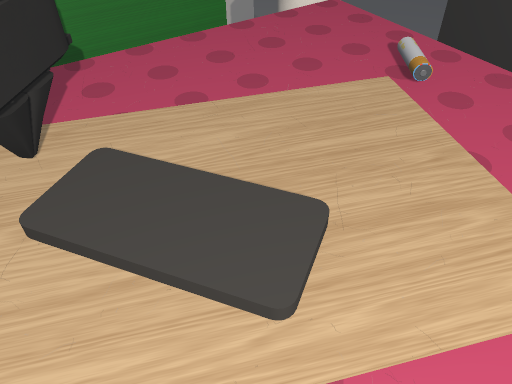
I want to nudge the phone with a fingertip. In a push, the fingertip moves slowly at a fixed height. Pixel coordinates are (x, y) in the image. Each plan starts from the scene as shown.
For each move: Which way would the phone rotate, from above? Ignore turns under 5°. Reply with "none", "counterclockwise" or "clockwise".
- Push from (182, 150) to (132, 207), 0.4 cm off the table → counterclockwise
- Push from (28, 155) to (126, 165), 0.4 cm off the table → clockwise
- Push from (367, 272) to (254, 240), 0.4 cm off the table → none
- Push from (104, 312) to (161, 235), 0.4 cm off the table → none
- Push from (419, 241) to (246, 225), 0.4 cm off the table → none
